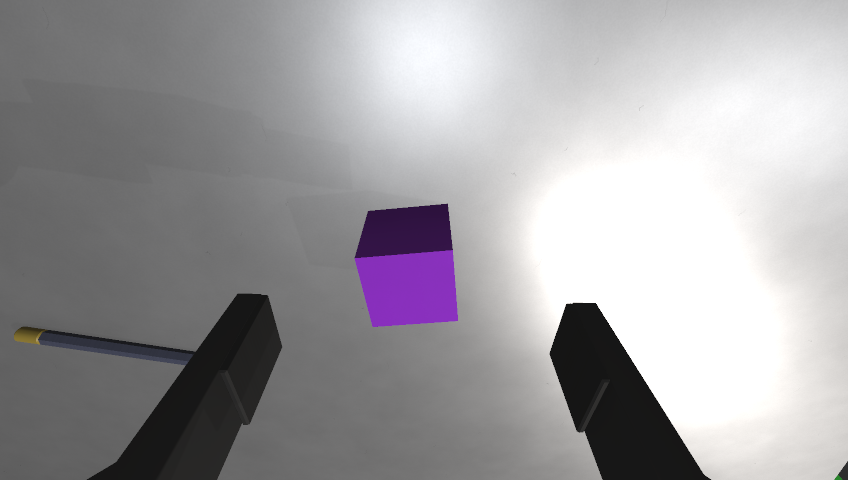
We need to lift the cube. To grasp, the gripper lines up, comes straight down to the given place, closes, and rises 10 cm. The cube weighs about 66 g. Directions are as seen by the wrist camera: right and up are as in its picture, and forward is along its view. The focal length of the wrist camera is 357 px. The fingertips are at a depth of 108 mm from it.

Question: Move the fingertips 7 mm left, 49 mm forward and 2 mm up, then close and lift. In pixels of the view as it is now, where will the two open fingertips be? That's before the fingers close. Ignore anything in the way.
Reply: [307, 291] and [499, 297]

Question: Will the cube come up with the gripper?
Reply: No

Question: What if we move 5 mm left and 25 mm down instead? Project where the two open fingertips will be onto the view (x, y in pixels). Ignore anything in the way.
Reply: [260, 403] and [541, 410]

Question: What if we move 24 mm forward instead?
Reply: [303, 306] and [532, 312]
